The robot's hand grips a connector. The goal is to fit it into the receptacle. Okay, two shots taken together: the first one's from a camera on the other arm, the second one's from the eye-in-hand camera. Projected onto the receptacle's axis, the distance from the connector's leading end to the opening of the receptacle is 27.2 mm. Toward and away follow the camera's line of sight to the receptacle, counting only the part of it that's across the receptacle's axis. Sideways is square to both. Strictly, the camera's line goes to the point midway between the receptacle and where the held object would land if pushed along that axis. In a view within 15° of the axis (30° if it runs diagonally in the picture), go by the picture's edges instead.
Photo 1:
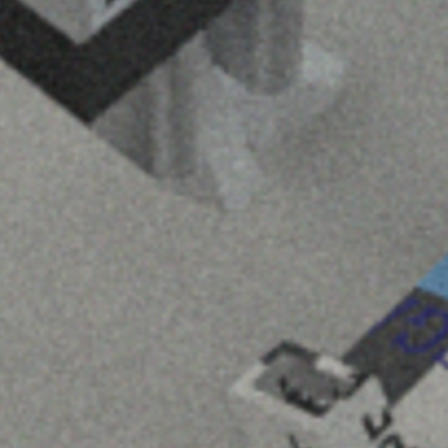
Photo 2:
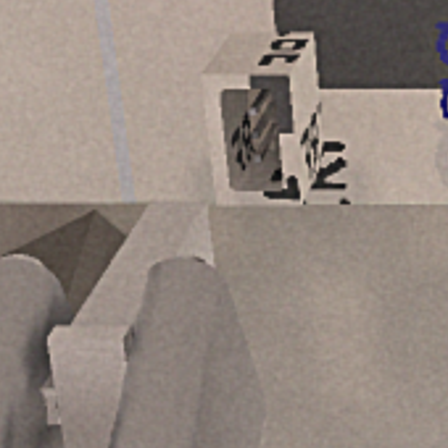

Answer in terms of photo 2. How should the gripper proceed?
It's lined up and straight, so guide it straight in.
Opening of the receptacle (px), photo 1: [301, 384]
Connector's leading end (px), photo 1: [211, 186]
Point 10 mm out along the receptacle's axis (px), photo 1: [270, 316]
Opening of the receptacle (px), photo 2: [252, 141]
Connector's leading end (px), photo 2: [185, 254]
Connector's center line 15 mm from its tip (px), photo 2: [139, 333]
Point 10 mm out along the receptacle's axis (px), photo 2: [229, 179]
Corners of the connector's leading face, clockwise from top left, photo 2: [149, 199], [207, 199], [220, 308], [163, 308]
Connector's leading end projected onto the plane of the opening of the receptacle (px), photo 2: [252, 141]
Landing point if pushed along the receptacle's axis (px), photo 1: [301, 384]
